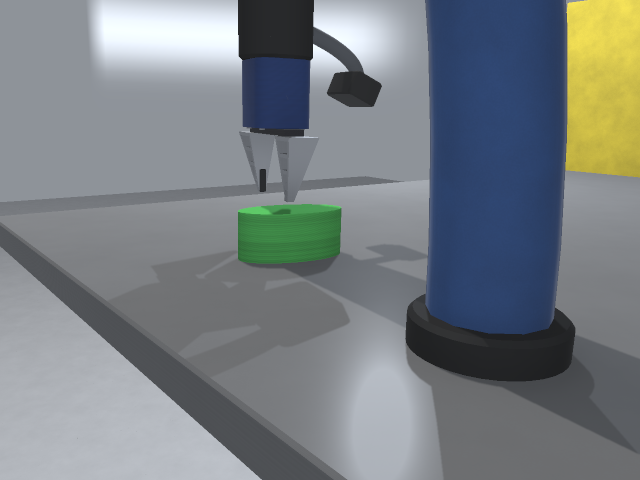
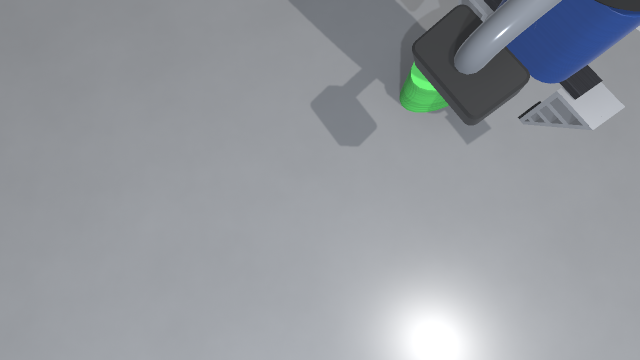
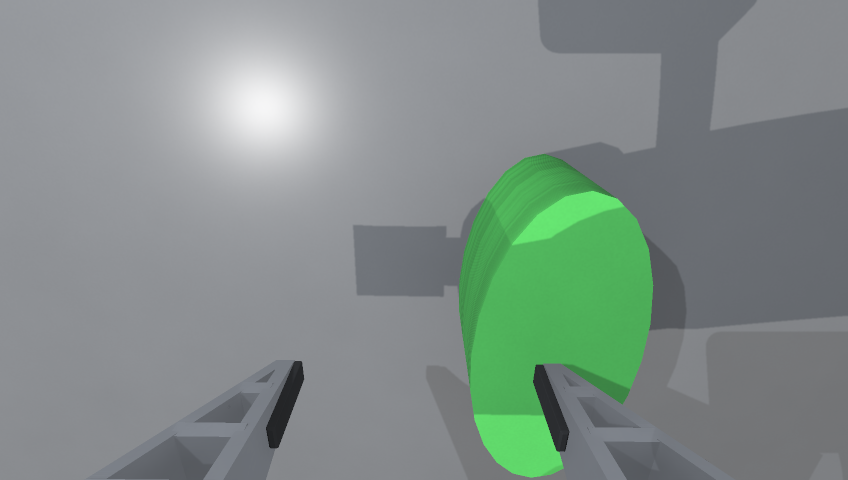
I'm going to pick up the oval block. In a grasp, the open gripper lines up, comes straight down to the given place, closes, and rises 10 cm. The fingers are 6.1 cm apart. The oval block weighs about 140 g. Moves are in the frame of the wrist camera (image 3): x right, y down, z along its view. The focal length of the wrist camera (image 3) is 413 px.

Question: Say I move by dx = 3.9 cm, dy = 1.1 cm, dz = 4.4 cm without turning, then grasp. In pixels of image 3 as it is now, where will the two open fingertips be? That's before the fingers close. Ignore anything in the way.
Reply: (443, 363) and (607, 365)

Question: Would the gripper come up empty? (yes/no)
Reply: no

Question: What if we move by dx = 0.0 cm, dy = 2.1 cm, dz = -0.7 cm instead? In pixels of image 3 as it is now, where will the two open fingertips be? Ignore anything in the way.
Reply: (295, 465) and (541, 467)
